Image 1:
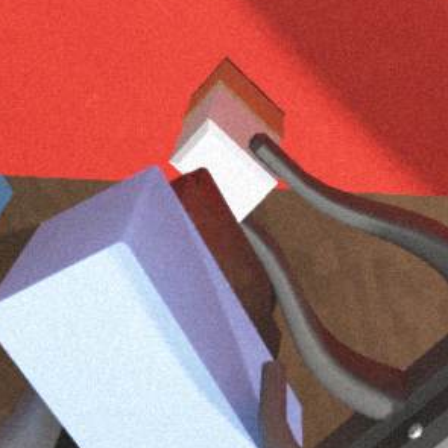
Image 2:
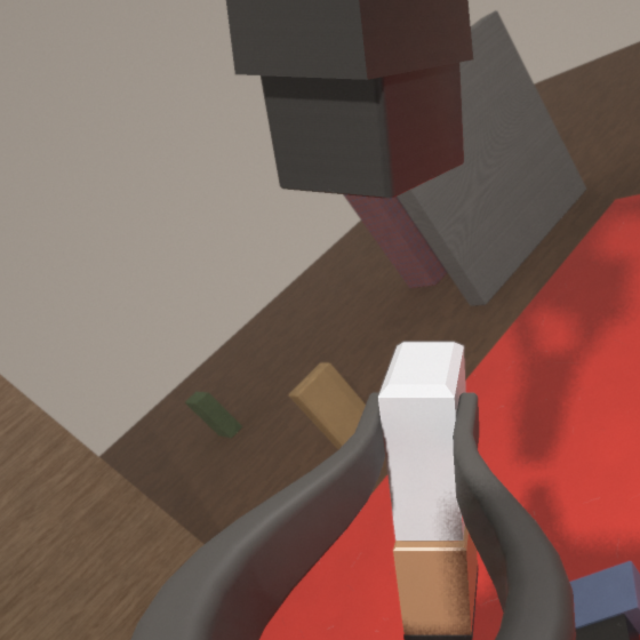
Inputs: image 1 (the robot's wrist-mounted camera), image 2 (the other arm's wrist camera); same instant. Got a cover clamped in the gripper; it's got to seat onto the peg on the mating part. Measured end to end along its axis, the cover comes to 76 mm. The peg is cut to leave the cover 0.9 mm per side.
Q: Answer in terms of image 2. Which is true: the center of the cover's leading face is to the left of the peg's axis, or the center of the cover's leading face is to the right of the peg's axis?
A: Left
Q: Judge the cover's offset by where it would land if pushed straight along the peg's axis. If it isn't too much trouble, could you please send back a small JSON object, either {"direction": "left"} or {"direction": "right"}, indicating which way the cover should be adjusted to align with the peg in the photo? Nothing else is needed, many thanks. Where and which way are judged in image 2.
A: {"direction": "right"}
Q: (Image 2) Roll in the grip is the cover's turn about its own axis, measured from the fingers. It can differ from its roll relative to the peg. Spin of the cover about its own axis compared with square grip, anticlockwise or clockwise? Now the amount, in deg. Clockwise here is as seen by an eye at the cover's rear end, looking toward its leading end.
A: Anticlockwise, 26.8 degrees
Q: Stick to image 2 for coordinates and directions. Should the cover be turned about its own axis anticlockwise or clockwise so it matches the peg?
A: Anticlockwise
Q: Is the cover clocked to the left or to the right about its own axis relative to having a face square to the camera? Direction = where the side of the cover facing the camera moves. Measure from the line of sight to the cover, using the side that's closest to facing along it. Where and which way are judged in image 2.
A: Left
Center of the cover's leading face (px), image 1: [196, 246]
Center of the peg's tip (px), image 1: [223, 174]
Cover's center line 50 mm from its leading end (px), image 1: [171, 349]
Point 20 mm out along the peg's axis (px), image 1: [217, 199]
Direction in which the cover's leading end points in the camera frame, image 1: [0.00, -0.52, 0.86]
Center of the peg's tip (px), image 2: [423, 362]
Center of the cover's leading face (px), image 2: [378, 174]
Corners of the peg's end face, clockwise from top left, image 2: [403, 342], [454, 342], [445, 384], [388, 384]
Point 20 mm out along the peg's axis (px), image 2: [415, 276]
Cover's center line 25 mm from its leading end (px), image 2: [362, 27]
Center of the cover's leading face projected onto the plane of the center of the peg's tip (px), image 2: [398, 362]
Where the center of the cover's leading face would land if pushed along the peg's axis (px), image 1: [210, 189]
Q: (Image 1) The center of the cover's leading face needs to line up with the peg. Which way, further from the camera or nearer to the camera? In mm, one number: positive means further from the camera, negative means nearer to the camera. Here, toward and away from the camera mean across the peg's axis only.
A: -5.0
